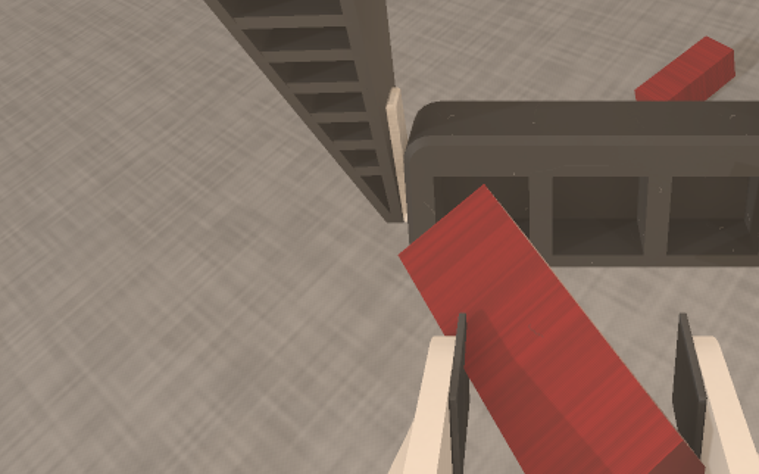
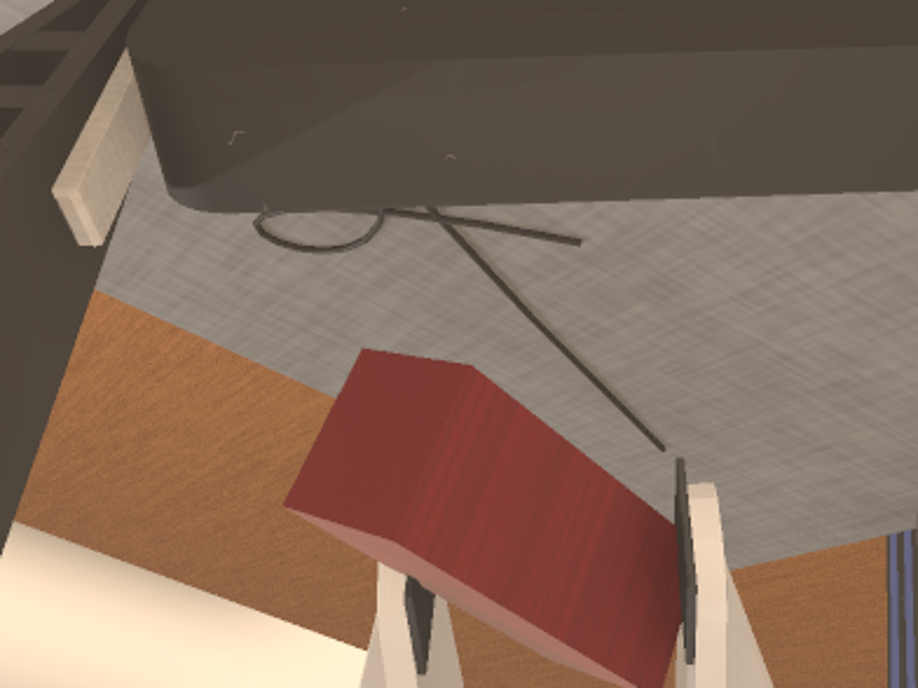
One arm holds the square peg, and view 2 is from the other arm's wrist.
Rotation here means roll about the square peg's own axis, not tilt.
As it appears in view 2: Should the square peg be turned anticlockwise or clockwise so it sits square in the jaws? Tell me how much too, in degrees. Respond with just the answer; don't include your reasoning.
Anticlockwise, 26°
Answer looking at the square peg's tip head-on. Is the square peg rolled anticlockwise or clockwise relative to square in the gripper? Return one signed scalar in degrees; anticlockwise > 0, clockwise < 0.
-26
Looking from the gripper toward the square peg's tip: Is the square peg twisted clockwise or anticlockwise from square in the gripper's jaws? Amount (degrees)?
Anticlockwise, 26°
